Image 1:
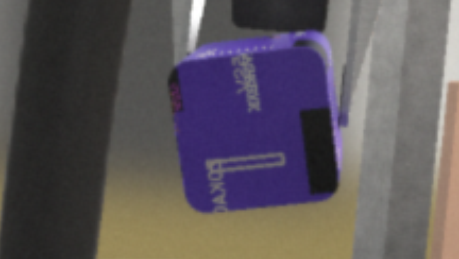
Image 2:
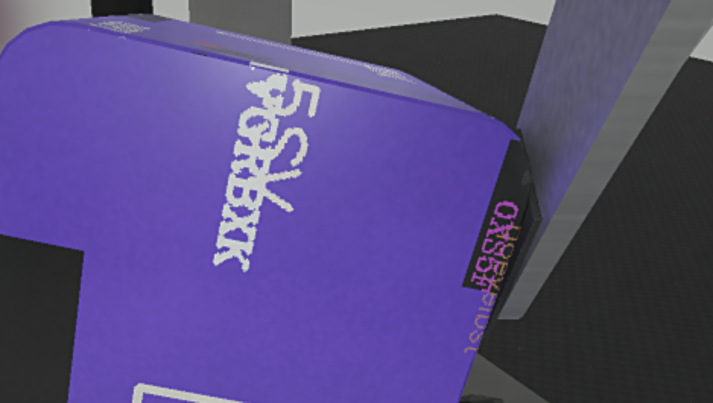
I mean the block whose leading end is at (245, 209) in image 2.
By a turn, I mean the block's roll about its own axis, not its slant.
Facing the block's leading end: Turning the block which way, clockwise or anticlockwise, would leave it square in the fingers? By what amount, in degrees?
Clockwise, 12°
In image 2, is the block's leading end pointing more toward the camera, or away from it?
Away
